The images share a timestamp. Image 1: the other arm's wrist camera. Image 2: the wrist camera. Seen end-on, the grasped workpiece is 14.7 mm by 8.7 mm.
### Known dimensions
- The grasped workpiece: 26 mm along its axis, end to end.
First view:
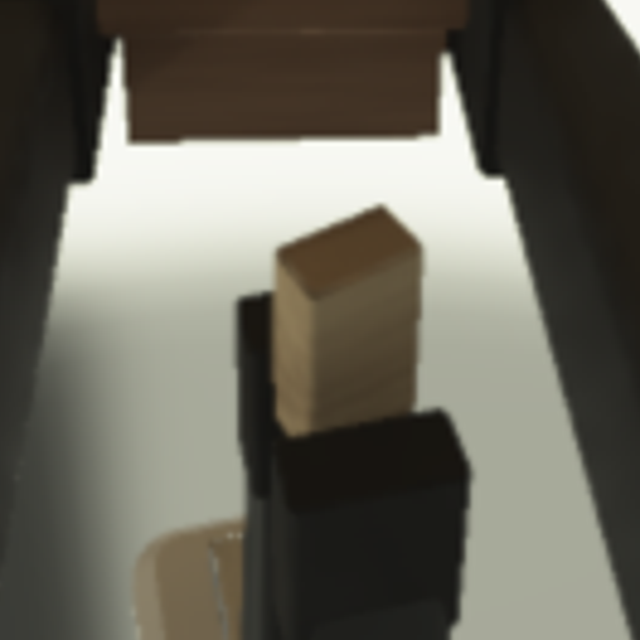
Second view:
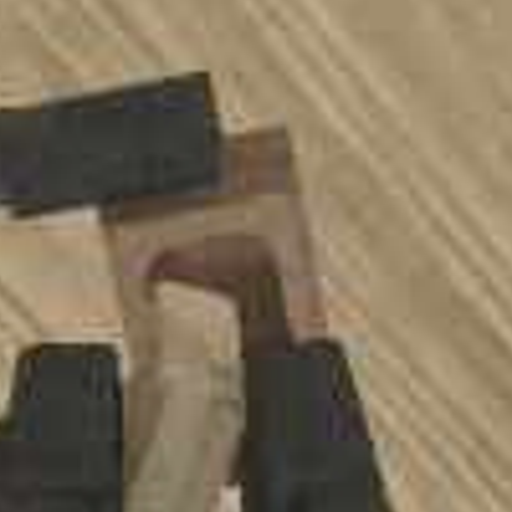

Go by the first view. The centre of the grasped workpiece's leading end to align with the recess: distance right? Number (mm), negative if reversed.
-7.3
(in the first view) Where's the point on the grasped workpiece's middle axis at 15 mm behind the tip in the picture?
[347, 345]
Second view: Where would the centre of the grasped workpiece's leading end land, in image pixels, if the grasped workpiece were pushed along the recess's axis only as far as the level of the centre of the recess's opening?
[174, 277]
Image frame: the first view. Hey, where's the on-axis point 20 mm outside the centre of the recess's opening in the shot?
[281, 216]
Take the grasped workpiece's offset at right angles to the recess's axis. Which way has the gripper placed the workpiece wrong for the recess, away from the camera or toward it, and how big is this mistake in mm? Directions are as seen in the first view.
Toward the camera, 4.0 mm.
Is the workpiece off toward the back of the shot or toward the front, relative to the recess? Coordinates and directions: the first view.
Toward the front
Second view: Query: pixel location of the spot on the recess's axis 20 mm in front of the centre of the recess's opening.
[229, 395]
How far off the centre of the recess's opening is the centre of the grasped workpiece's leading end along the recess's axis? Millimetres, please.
20.2 mm
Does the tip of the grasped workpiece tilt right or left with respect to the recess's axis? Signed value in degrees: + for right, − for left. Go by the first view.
0
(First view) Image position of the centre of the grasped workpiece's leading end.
[349, 245]
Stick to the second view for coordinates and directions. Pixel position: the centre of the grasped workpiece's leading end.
[177, 346]
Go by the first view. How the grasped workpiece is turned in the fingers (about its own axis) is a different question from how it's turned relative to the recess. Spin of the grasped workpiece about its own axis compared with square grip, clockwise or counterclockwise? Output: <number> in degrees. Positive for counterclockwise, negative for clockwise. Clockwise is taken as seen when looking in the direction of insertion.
-17
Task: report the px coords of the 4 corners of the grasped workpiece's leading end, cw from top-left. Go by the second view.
[163, 283], [228, 300], [192, 407], [128, 391]
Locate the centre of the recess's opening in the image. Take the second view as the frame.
[220, 322]
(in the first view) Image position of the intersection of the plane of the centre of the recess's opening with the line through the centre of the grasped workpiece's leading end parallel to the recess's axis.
[352, 94]
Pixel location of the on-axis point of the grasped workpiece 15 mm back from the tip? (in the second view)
[181, 410]
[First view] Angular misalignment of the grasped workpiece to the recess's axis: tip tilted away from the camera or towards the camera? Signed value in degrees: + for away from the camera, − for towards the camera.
0
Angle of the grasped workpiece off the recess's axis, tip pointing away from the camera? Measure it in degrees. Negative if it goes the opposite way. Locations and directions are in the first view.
0
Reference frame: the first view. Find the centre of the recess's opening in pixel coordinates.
[280, 68]
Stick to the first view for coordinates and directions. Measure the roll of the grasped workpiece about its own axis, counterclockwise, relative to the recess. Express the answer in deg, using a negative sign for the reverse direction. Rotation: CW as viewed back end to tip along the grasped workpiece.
-28
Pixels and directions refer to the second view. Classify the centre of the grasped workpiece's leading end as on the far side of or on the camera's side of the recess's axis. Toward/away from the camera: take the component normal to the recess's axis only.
camera's side
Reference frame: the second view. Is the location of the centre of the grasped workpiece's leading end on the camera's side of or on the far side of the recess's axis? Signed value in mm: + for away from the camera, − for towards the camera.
-6.5
